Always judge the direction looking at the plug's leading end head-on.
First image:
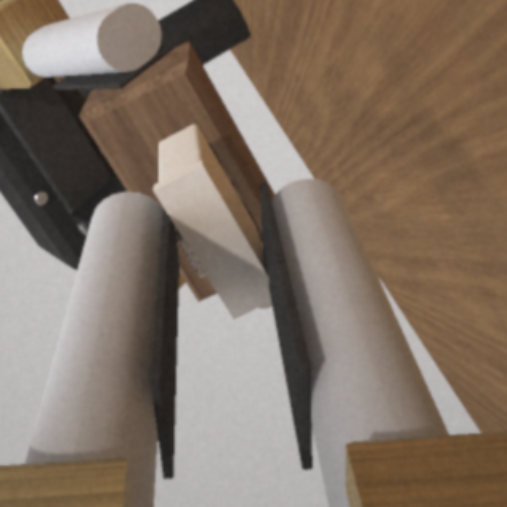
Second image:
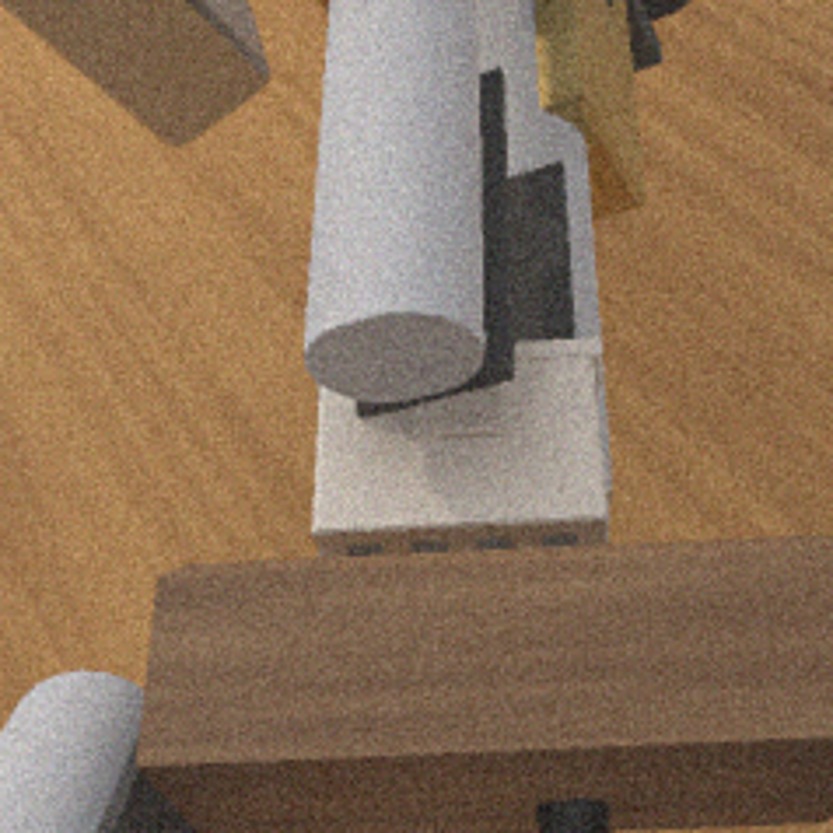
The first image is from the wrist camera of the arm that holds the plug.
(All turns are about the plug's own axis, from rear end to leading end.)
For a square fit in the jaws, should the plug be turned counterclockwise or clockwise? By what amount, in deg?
23.6° counterclockwise
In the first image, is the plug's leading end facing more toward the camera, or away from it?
Away
